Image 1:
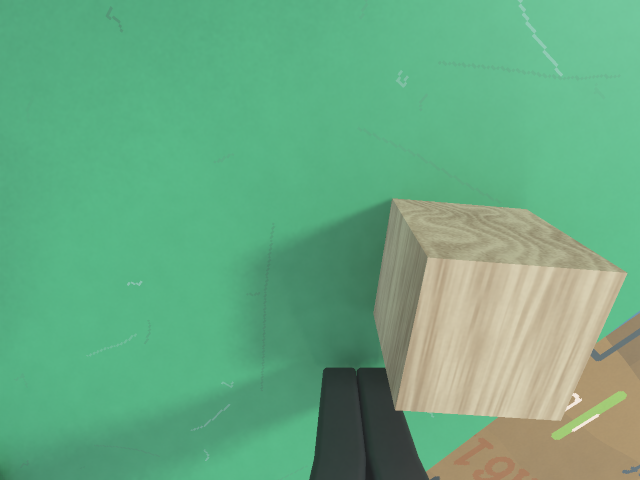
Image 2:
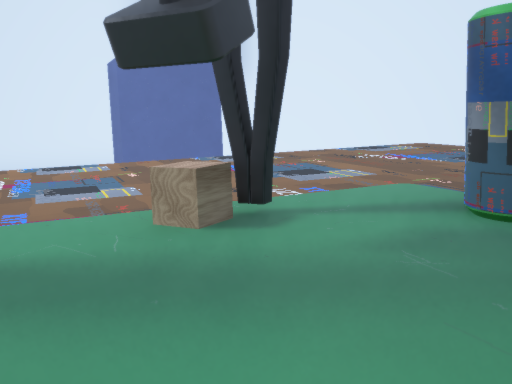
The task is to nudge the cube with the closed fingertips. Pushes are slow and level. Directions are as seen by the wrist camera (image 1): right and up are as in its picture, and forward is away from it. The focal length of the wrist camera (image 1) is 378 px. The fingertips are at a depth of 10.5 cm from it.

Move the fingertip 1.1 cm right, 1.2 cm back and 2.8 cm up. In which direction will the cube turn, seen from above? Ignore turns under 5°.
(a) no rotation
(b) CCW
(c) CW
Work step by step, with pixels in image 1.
The push goes from (355, 385) to (403, 290).
In image 1, it goes mostly up.
The center of mass is at (468, 298). Projected to the push's height, it's at (453, 276).
The push's line passes left of the center of mass.
Pushing up, left of the center of mass, turns it clockwise.
Answer: c
